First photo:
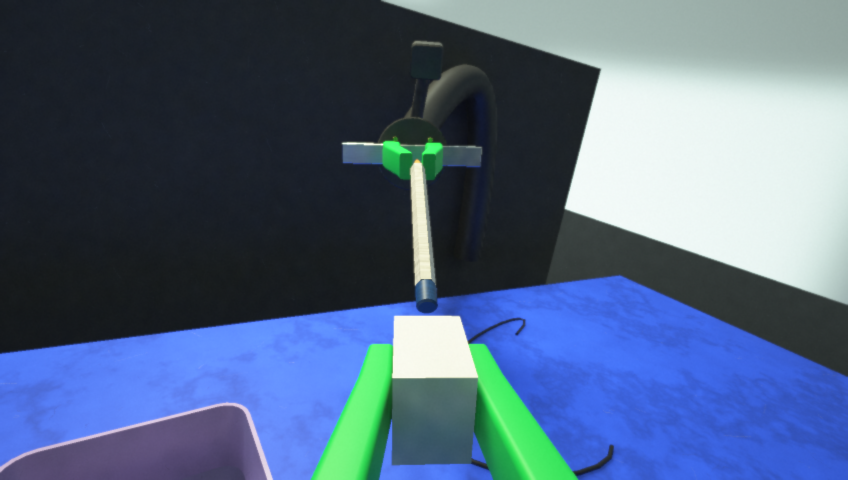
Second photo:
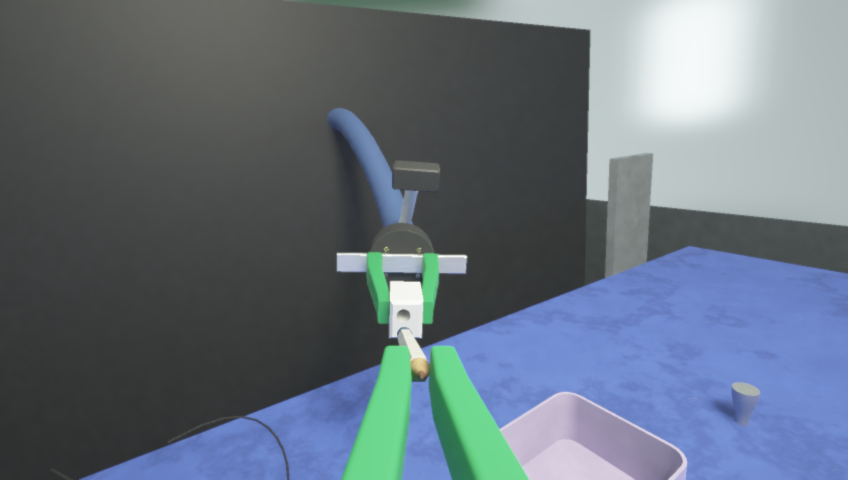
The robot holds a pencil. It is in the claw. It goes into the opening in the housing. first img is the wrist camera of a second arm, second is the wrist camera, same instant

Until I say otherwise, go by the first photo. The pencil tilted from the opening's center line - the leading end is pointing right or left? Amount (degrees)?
3 degrees left

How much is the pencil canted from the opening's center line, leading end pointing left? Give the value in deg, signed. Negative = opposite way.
3

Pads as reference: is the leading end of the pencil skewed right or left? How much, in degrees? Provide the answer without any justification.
0 degrees

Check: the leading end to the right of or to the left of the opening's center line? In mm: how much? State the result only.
0.3 mm right

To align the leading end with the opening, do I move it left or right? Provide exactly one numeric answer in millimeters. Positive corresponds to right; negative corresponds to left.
-0.3

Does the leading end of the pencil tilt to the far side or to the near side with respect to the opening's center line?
far side

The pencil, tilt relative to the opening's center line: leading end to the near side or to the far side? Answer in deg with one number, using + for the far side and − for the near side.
22
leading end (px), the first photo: (427, 307)
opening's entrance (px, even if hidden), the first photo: (431, 339)
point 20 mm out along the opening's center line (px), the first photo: (427, 316)
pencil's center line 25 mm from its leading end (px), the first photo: (424, 269)
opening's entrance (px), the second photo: (403, 315)
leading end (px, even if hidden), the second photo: (404, 334)
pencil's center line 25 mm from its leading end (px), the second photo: (405, 338)
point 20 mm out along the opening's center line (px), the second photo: (404, 328)
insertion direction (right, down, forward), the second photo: [-0.07, -0.26, 0.96]
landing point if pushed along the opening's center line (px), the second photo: (403, 315)
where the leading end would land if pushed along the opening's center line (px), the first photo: (431, 339)

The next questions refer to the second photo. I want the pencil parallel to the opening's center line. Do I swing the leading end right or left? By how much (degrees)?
2 degrees right
